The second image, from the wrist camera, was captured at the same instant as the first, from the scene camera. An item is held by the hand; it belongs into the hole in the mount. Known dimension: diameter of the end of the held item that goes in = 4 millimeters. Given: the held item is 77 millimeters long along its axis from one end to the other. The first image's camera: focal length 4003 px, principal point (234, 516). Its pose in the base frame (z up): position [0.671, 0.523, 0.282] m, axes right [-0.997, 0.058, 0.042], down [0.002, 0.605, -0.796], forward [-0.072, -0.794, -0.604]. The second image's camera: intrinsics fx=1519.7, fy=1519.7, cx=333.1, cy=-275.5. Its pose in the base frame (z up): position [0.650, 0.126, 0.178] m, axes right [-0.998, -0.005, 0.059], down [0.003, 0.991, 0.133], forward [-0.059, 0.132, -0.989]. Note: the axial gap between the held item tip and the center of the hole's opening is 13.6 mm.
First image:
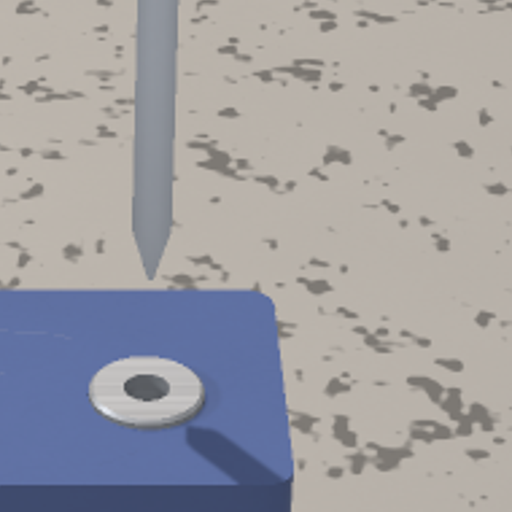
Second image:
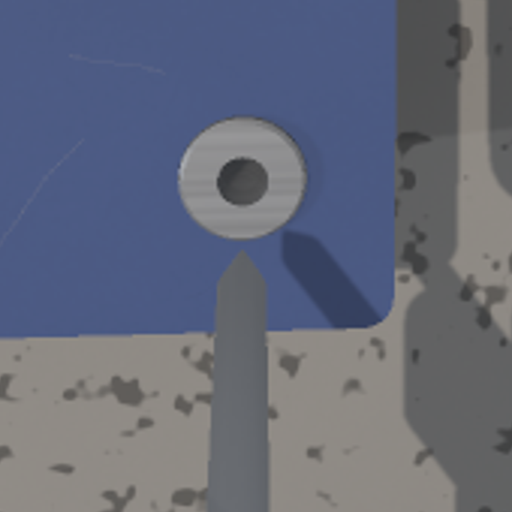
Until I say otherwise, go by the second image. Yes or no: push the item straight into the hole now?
Yes. It's lined up and straight, so slide it straight in.
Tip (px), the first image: (150, 279)
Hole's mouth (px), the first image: (146, 387)
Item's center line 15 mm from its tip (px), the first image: (153, 152)
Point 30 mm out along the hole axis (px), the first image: (155, 138)
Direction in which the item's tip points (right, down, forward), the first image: [-0.04, 0.80, 0.60]
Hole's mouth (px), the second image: (242, 181)
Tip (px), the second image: (242, 253)
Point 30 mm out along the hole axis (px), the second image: (242, 357)
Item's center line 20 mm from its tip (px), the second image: (240, 387)
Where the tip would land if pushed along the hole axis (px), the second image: (242, 184)
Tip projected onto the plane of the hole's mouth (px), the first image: (146, 388)
